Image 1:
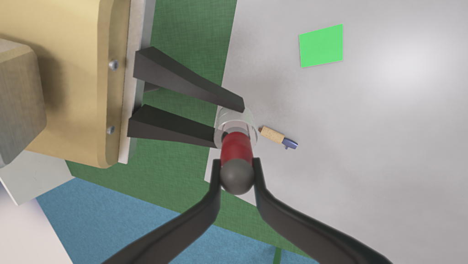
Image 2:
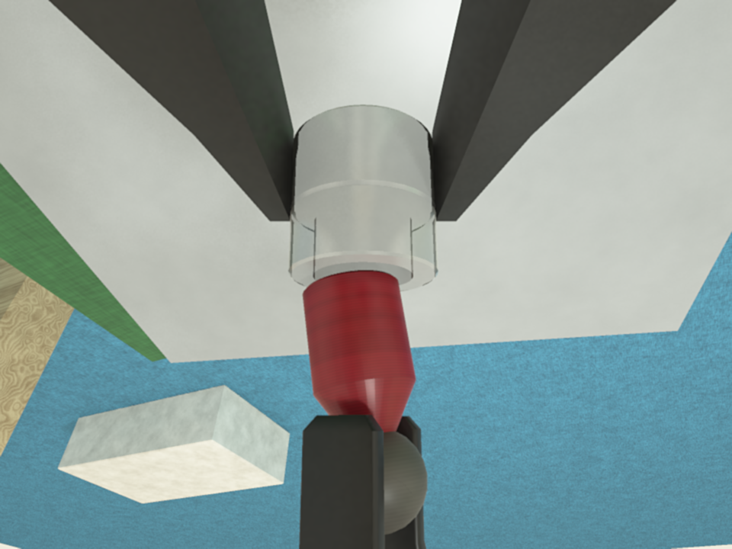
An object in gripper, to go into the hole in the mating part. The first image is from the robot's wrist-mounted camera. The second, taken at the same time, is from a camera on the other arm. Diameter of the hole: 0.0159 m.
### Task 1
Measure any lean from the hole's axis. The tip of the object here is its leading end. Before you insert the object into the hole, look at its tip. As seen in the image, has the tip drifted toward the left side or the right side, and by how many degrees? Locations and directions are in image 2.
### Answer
The left side, 8 degrees
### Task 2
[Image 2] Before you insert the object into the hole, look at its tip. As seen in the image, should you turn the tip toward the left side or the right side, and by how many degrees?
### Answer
The right side, 8 degrees
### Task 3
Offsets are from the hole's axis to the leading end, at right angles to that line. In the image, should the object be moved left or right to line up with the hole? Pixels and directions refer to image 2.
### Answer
Right
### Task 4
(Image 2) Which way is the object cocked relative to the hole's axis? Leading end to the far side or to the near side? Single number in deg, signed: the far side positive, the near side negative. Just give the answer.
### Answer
4
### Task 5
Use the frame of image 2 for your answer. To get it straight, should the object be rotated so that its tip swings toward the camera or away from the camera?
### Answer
Toward the camera
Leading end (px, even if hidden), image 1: (236, 144)
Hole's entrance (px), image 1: (235, 139)
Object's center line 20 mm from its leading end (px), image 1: (236, 164)
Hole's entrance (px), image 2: (363, 277)
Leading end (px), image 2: (350, 287)
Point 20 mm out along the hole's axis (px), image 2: (363, 406)
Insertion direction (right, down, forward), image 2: [0.00, -0.96, 0.27]
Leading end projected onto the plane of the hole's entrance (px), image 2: (350, 279)
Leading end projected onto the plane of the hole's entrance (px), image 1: (236, 143)
